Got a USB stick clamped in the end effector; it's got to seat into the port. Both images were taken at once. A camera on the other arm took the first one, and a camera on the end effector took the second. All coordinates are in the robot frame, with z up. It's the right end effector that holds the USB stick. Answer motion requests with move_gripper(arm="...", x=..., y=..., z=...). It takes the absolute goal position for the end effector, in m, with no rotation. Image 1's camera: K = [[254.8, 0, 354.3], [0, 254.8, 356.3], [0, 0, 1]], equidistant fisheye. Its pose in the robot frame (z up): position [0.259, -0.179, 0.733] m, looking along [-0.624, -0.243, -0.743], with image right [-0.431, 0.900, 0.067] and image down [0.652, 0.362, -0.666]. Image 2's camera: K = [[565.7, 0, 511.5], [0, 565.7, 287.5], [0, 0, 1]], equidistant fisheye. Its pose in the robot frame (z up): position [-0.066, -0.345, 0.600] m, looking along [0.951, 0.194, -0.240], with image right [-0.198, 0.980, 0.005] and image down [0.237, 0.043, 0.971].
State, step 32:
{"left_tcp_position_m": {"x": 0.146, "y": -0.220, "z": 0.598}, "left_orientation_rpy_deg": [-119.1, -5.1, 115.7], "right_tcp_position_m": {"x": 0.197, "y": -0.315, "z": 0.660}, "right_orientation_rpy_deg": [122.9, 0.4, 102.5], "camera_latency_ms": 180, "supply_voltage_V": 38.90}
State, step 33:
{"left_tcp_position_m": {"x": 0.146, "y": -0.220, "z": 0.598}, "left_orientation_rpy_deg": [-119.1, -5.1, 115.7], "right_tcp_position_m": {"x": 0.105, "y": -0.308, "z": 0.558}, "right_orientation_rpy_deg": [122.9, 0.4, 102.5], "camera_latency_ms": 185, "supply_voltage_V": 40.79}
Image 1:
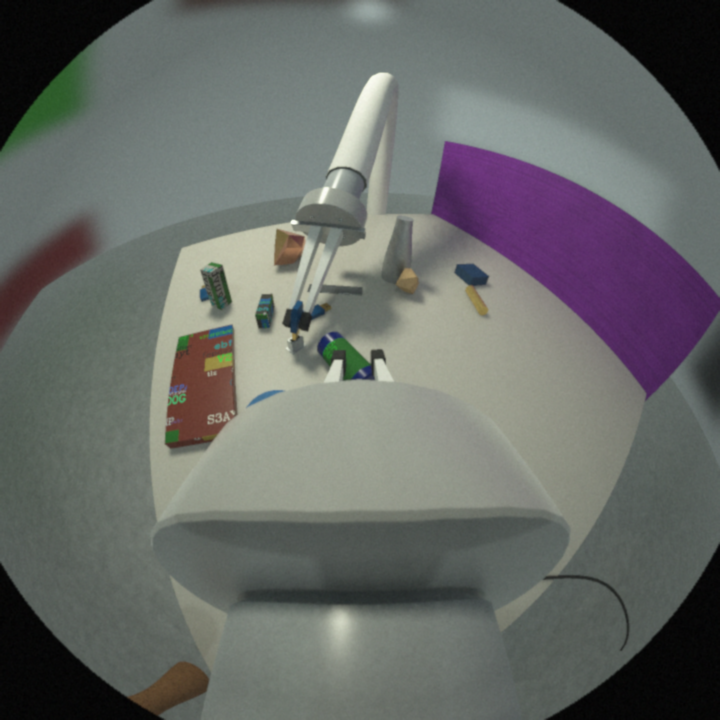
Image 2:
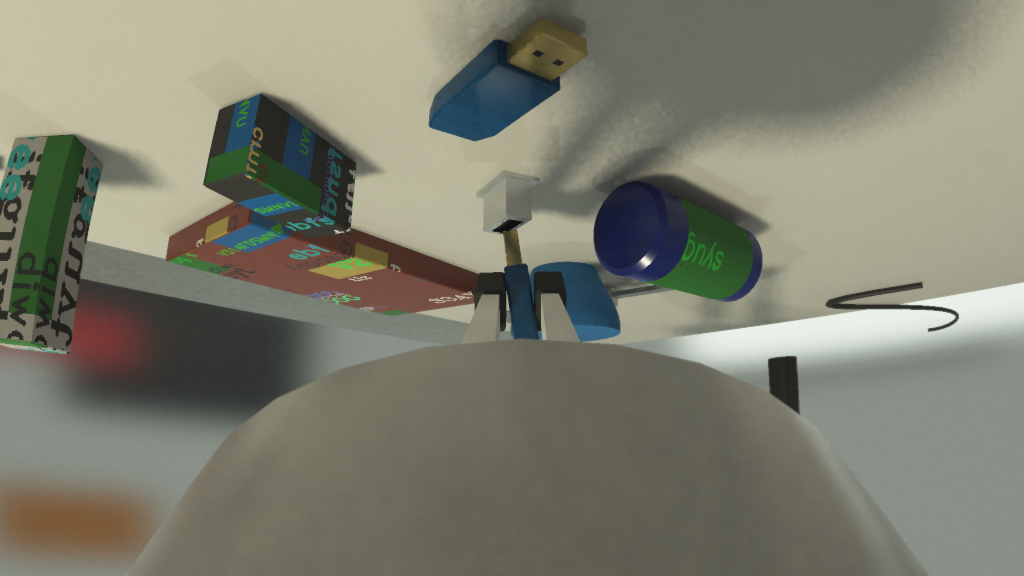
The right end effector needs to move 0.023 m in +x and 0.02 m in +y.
move_gripper(arm="right", x=0.128, y=-0.288, z=0.558)

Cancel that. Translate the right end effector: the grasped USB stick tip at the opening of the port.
move_gripper(arm="right", x=0.105, y=-0.309, z=0.554)

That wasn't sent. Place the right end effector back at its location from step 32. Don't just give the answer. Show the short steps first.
Now at {"x": 0.105, "y": -0.308, "z": 0.558}
Move by {"x": 0.092, "y": -0.007, "z": 0.102}
x: 0.105 + 0.092 = 0.197
y: -0.308 - 0.007 = -0.315
z: 0.558 + 0.102 = 0.660
Answer: move_gripper(arm="right", x=0.197, y=-0.315, z=0.660)
